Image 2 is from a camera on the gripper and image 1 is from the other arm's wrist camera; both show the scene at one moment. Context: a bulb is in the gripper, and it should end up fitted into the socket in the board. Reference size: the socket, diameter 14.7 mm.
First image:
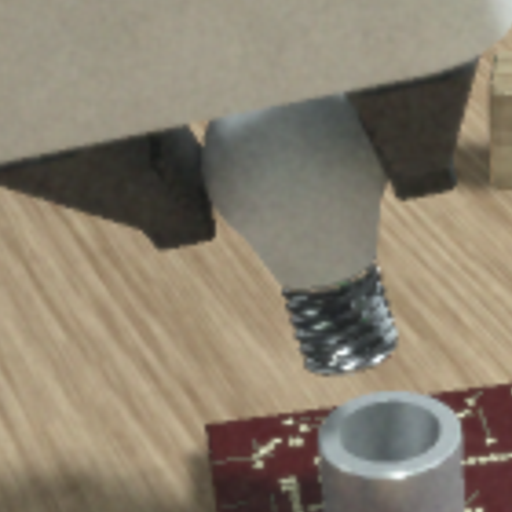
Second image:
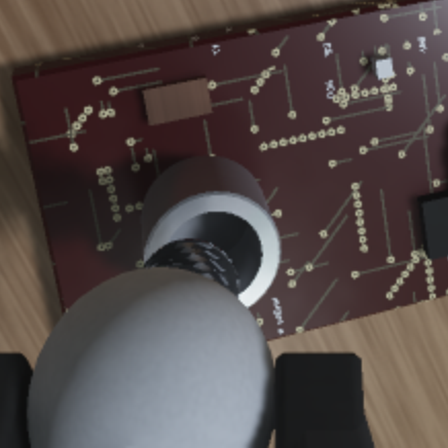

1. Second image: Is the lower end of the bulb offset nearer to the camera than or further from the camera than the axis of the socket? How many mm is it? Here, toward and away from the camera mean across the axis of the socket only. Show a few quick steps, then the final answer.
The second image: leading end at (189, 287), socket at (213, 257)
The first image: leading end at (352, 354), socket at (389, 431)
Let g be the gap along the axis, d the offset away from the second image's camera, and s the offset to the right in the second image
s ≈ -4.1 mm
In the second image it looks 2.8 mm out along the axis: 0.47 g + 0.88 d + 0.03 s = 2.8
In the first image it looks 11.1 mm out along the axis: 0.8 g - 0.6 d + 0.08 s = 11.1
Solving: g = 12.0 mm, d = -3.1 mm
So: Nearer, 3.1 mm
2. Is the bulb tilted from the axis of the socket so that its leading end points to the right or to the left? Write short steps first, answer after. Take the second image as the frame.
Leading end at (189, 287)
30 mm back along its center line: (154, 399)
If it were straight, that would be at (213, 439)
The difference has a component of 50.9 px to the left
At about 10.24 px/mm, that's 50.9 / 10.24 = 5.0 mm
Its back end leans asin(5.0 / 30) = 10° that way, so its leading end points to the right
So: Right
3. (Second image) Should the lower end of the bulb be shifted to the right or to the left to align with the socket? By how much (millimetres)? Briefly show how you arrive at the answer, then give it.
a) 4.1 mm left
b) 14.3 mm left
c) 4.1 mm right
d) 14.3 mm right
Leading end at (189, 287), socket at (213, 257)
Gap along the axis ≈ 12.0 mm
Pushed straight in, it lands at (182, 246)
Its miss has a component of 28.1 px to the left
Scale that way ≈ 6.88 px/mm
Offset = 28.1 / 6.88 = 4.1 mm
So: c
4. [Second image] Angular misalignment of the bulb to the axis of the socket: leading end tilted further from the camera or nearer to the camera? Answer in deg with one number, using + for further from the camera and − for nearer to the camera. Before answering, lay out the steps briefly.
Leading end at (189, 287)
30 mm back along its center line: (154, 399)
If it were straight, that would be at (213, 439)
The difference has a component of 48.4 px nearer to the camera
At about 8.88 px/mm, that's 48.4 / 8.88 = 5.5 mm
Its back end leans asin(5.5 / 30) = 11° that way, so its leading end points further from the camera
So: +11
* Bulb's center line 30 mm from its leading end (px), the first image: (294, 157)
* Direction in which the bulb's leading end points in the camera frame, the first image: [0.17, 0.87, 0.46]
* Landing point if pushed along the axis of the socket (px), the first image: (357, 423)
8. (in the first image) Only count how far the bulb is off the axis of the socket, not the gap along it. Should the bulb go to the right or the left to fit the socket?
It should go to the right.
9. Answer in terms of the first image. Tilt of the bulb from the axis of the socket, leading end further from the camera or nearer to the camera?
Nearer
